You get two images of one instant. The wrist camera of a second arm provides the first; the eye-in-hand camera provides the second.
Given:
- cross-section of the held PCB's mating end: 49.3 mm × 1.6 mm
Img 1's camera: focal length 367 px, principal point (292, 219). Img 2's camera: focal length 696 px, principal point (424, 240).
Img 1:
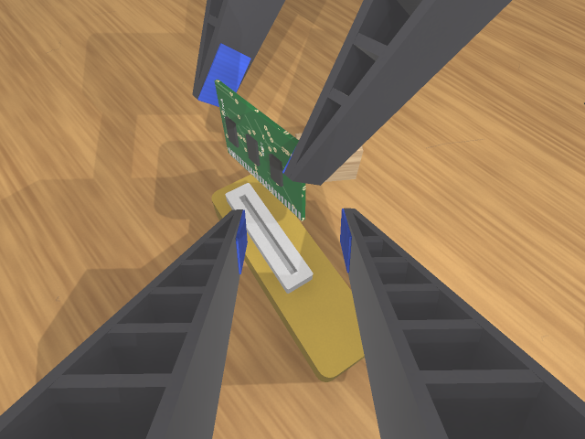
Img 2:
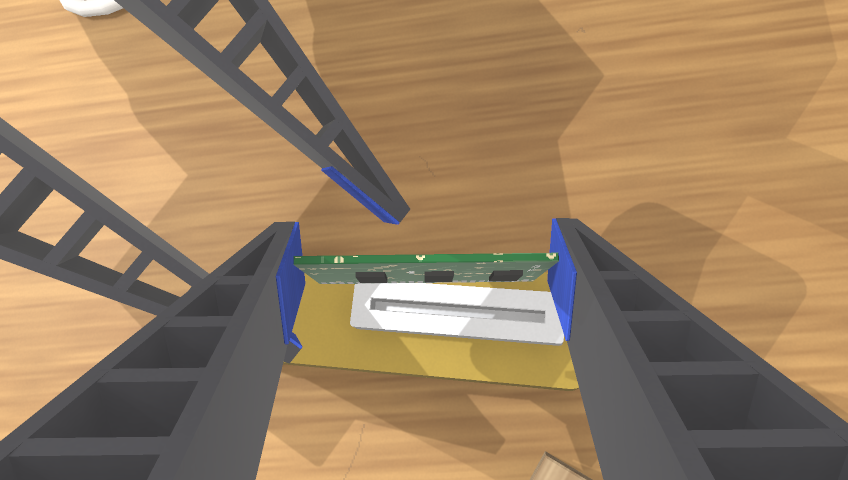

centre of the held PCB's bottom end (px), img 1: (263, 183)
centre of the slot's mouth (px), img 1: (266, 231)
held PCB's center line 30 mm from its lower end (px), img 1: (256, 117)
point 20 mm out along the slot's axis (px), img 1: (264, 210)
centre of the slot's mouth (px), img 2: (455, 309)
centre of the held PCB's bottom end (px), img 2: (426, 279)
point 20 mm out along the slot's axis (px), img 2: (447, 298)
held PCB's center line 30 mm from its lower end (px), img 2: (426, 260)
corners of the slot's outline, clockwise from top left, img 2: (371, 298), (545, 310), (544, 322), (370, 309)
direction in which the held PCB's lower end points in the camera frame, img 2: [0.00, 0.17, 0.98]
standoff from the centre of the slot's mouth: 42.8 mm
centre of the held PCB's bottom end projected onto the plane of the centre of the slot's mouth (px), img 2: (448, 307)
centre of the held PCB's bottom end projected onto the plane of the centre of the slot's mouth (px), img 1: (267, 235)

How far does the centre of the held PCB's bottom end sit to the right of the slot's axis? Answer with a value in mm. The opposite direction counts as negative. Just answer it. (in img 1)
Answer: 0.5

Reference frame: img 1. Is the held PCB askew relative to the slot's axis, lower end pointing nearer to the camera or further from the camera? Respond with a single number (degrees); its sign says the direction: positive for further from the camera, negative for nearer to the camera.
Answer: -10

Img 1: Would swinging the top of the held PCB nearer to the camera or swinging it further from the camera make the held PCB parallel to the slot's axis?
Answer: nearer

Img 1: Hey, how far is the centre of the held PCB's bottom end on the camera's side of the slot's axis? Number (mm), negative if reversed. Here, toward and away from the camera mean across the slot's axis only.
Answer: 2.0

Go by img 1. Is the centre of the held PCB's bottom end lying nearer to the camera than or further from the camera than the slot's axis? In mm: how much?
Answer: nearer, 2.0 mm

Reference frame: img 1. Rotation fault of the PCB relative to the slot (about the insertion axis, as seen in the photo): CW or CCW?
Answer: CCW

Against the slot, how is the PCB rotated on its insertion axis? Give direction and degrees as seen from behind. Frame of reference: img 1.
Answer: Anticlockwise 6°
